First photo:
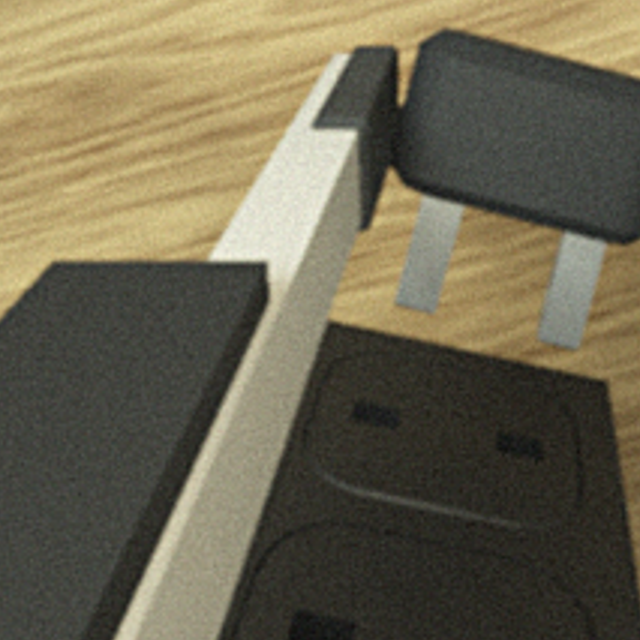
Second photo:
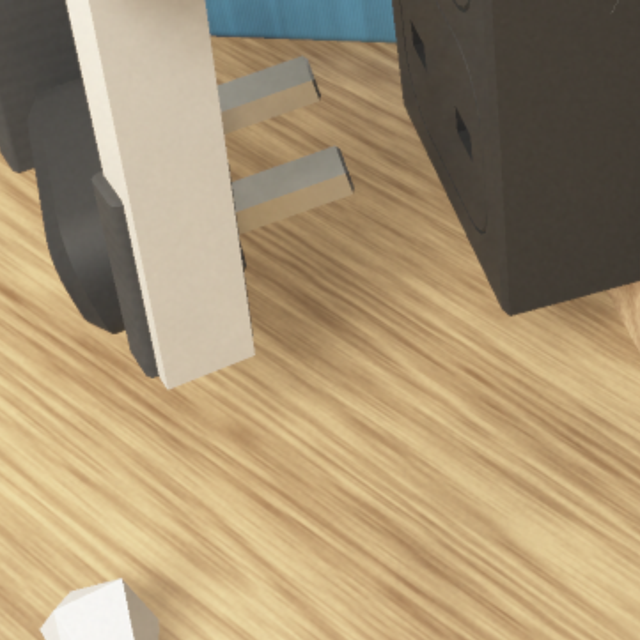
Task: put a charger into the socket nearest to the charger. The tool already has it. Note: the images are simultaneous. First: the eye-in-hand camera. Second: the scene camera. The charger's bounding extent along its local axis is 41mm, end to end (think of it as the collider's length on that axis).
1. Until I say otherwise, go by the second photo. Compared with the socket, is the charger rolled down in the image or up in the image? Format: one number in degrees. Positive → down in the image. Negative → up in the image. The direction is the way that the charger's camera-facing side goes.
0
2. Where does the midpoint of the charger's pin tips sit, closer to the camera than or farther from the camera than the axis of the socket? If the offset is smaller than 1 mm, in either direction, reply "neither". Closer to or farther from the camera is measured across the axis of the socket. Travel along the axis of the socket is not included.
Farther
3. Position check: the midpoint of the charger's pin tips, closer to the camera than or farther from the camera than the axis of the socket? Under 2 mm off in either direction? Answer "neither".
Farther
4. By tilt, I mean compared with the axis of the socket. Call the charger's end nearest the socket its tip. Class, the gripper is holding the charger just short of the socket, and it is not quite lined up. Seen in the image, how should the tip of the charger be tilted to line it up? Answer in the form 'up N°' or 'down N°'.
down 6°
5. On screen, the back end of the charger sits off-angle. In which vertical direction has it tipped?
Down
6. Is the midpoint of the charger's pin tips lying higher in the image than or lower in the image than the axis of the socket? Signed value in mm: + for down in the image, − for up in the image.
1
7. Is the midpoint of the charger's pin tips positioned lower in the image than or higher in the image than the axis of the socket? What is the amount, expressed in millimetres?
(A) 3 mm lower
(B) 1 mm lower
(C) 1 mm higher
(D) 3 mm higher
B
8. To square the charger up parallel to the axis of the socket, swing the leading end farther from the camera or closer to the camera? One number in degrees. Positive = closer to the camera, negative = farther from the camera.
-7
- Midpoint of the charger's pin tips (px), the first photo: (485, 324)
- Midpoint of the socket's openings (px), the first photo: (447, 430)
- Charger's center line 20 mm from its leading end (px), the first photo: (520, 194)
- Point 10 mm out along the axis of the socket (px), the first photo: (462, 369)
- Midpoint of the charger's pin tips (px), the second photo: (330, 121)
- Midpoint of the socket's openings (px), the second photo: (440, 88)
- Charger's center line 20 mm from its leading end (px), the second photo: (198, 167)
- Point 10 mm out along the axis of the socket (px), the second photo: (373, 104)
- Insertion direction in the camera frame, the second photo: [0.94, -0.27, 0.19]
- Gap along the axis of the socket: 16 mm
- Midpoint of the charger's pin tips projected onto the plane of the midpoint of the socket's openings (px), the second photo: (437, 95)
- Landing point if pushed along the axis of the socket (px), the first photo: (461, 421)
